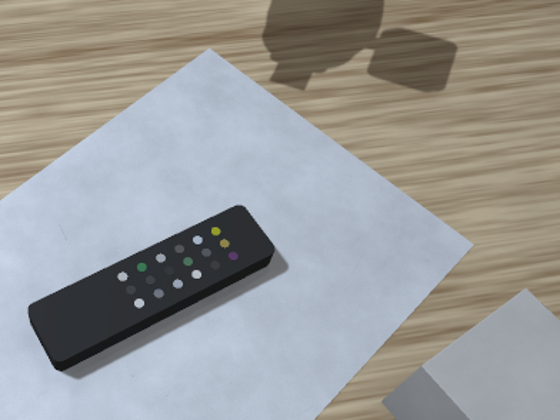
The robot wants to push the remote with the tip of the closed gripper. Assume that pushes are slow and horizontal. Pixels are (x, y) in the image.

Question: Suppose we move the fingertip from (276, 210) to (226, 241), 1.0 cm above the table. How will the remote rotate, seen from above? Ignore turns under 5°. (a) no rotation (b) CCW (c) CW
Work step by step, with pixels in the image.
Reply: In the image, it goes mostly left.
The center of mass is at (154, 284).
The push's line passes through the center of mass.
Pushing left, through the center of mass, slides it with almost no turn.
Answer: a
